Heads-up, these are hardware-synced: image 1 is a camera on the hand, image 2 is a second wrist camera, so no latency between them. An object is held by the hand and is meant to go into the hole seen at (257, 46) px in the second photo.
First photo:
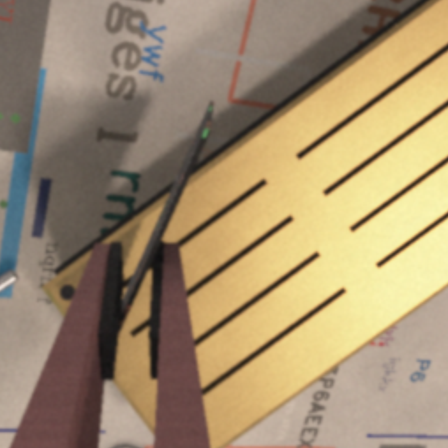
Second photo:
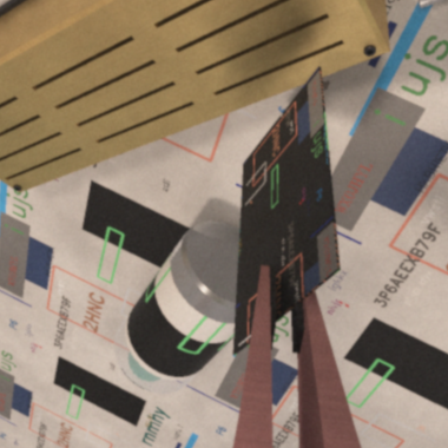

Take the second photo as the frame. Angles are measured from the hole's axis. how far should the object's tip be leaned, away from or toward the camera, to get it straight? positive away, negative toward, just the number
-8°

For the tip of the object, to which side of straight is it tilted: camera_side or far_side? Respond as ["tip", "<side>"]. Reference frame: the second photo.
["tip", "far_side"]

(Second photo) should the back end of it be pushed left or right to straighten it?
left

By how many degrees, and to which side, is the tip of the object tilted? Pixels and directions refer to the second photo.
3° to the left

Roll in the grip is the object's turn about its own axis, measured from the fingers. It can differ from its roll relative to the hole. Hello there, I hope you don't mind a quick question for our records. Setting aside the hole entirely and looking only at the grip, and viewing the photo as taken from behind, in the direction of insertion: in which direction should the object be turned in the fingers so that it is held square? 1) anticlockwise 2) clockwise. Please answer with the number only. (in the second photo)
1

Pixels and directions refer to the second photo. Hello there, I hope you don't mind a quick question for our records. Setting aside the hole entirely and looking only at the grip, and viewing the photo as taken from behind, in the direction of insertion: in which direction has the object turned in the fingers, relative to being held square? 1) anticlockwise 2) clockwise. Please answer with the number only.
2

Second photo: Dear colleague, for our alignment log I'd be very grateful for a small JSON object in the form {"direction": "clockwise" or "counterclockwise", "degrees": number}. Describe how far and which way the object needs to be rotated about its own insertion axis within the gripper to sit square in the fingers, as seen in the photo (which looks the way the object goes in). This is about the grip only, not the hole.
{"direction": "counterclockwise", "degrees": 25}

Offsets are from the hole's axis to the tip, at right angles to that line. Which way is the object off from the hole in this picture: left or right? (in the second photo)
right

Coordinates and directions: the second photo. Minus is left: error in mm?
10.1 mm

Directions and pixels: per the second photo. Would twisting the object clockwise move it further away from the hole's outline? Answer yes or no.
No

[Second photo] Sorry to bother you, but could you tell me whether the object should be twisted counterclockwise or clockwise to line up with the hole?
Clockwise

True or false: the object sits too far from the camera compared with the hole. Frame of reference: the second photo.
True

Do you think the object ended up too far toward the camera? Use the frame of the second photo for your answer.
No

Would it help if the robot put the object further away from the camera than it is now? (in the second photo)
No
